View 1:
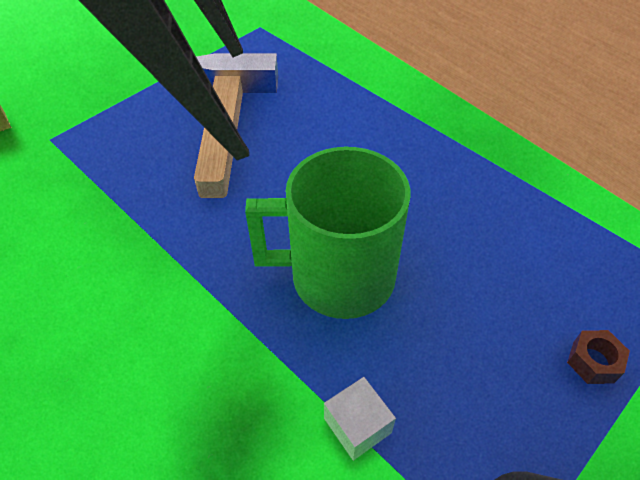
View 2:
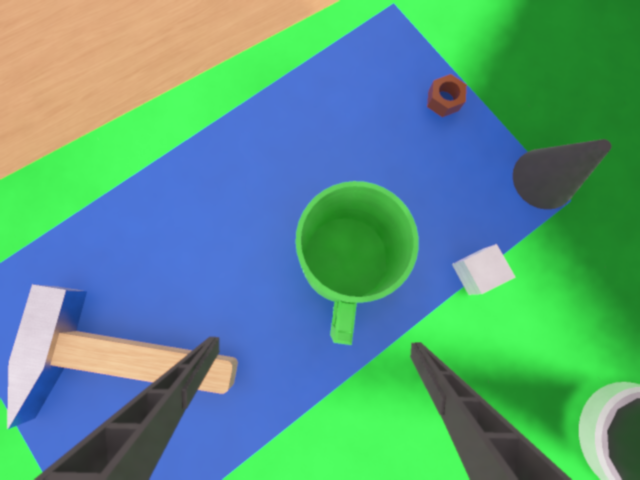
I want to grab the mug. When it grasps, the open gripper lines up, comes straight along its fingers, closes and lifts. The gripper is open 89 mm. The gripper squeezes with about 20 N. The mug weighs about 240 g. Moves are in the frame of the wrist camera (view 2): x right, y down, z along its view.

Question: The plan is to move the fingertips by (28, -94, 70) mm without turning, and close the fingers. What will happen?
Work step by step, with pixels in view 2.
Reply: Open fingertips: (291, 171) and (425, 175)
Their height above the table: 103 mm
Way in: clear.
Between the pads: nothing. They close 15 mm to the side of it.
Answer: The fingers miss it, and close on air.

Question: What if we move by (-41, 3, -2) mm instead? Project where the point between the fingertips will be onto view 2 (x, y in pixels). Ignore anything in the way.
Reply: (225, 355)

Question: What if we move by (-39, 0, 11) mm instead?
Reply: (237, 340)
